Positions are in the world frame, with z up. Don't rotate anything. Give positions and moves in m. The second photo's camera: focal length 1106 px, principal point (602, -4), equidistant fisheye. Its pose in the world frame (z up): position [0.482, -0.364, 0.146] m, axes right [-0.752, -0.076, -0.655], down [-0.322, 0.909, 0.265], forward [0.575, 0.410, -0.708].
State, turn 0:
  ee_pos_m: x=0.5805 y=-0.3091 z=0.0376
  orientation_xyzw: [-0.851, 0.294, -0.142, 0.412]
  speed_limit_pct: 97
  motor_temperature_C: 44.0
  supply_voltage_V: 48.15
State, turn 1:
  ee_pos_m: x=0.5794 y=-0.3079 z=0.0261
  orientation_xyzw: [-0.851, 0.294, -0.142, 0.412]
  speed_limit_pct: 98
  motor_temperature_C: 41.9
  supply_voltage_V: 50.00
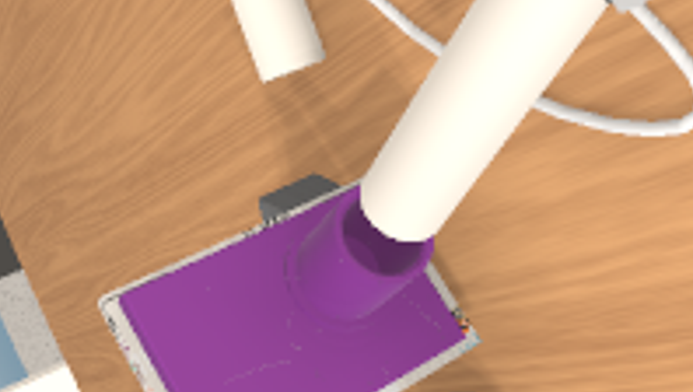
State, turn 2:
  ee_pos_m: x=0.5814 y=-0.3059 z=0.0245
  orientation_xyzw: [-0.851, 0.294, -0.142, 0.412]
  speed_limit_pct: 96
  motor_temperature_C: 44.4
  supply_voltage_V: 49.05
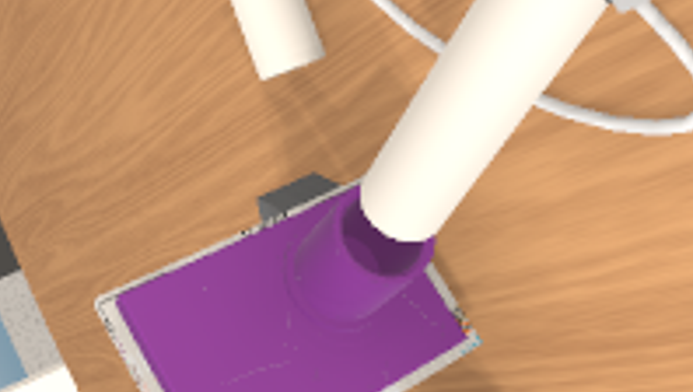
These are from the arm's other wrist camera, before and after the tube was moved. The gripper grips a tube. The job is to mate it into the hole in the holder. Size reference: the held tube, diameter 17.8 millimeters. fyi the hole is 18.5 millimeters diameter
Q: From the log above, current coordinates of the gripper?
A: x=0.5814 y=-0.3059 z=0.0245
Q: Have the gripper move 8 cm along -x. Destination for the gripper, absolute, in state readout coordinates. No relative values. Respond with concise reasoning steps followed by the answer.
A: Now at x=0.5814 y=-0.3059 z=0.0245
Move by x=-0.0800 y=0.0000 z=0.0000
x: 0.5814 - 0.0800 = 0.5014
y: -0.3059 + 0.0000 = -0.3059
z: 0.0245 + 0.0000 = 0.0245
Answer: x=0.5014 y=-0.3059 z=0.0245
